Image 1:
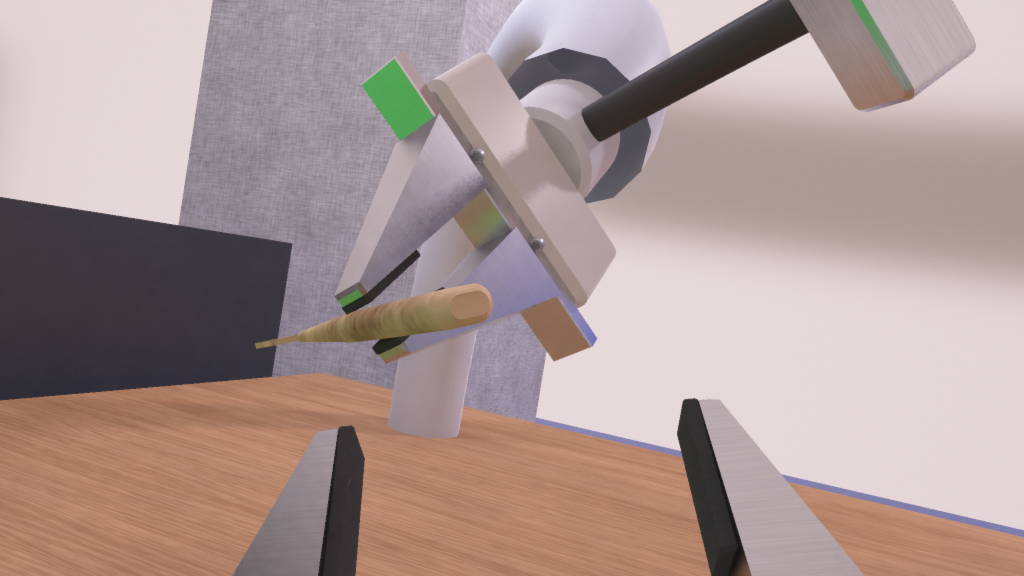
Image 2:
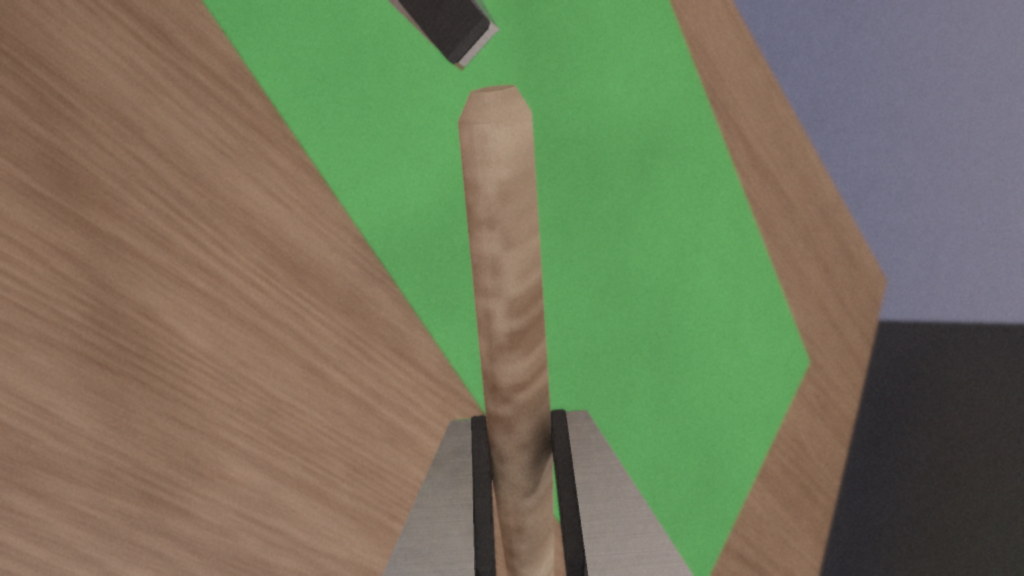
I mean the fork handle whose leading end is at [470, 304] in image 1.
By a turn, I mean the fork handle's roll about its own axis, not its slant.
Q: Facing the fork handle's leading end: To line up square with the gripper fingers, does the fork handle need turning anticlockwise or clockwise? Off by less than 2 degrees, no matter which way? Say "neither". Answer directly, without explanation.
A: Anticlockwise
